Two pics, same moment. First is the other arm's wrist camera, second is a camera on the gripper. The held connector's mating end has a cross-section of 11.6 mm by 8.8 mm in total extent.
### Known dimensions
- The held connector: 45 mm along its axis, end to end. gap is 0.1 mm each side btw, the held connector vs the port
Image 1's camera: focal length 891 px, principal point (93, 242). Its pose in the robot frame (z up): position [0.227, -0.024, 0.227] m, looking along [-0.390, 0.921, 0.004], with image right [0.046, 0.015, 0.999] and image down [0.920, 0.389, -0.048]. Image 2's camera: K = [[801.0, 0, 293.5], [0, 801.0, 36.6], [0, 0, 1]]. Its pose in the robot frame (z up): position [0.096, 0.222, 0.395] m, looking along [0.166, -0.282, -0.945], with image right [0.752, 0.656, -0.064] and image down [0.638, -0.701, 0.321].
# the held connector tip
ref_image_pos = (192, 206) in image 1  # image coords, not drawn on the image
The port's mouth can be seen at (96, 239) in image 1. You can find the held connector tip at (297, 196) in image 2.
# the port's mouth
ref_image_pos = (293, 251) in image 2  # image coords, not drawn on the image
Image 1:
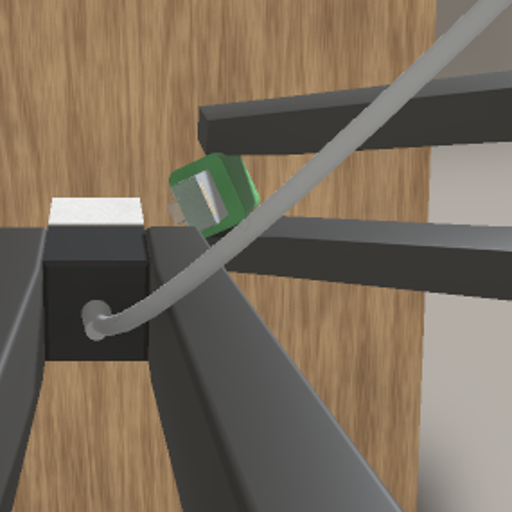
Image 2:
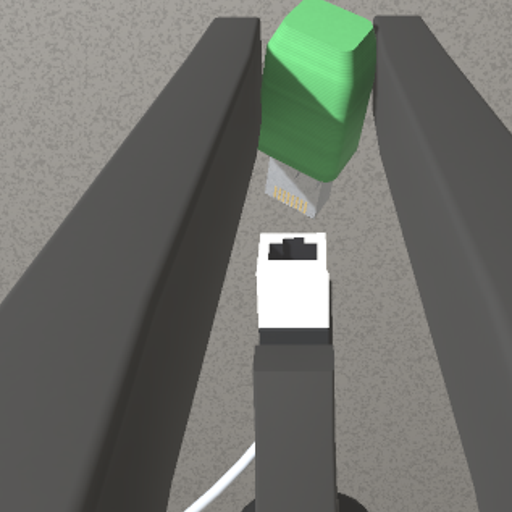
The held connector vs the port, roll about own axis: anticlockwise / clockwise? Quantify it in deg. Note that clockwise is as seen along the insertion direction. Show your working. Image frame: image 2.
Across its tip, its midline runs from (272, 183) to (321, 209)
Matched to the port, that would run from (268, 193) to (324, 199)
So it's rolled about 27° clockwise
So: Clockwise, 27°
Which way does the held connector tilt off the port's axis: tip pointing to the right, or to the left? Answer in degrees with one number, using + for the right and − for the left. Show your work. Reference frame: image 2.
Tip at (297, 196)
30 mm back along its center line: (316, 89)
If it were straight, that would be at (294, 60)
The difference has a component of 21.0 px to the right
At about 5.34 px/mm, that's 21.0 / 5.34 = 3.9 mm
Its tail end leans asin(3.9 / 30) = 7° that way, so its tip points to the left
So: -7
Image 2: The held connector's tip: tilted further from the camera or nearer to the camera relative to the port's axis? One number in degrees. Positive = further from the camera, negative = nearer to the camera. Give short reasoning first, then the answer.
If it were straight, the held connector would be seen about 59° from end-on
It's seen about 40° from end-on
Its tail end leans 59 - 40 = 19° nearer to the camera, so its tip points further from the camera
So: 19
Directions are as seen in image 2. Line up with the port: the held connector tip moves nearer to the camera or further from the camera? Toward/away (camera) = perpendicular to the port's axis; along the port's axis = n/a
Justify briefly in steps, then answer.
Image 2: tip at (297, 196), port at (293, 251)
Image 1: tip at (192, 206), port at (96, 239)
Let g be the gap along the axis, d the offset away from image 2's camera, and s the offset to the right in image 2
s ≈ 1.1 mm
In image 2 it looks 10.9 mm out along the axis: 0.82 g + 0.57 d = 10.9
In image 1 it looks 21.1 mm across the axis (right is positive): -1.0 d - 0.04 s = 21.1
Solving: g = 28.0 mm, d = -21.1 mm
So: Further
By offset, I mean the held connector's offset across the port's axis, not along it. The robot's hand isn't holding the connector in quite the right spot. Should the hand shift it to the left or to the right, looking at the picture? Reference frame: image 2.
It should shift it to the left.
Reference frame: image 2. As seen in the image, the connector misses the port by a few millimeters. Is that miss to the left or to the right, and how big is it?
To the right, 1.1 mm
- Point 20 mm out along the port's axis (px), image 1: (96, 208)
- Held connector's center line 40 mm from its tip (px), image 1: (225, 185)
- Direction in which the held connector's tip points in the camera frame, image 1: [-0.32, 0.18, -0.93]
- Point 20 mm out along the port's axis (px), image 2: (291, 178)
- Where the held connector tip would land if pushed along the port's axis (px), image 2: (299, 308)
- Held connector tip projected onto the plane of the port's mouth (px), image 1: (207, 248)
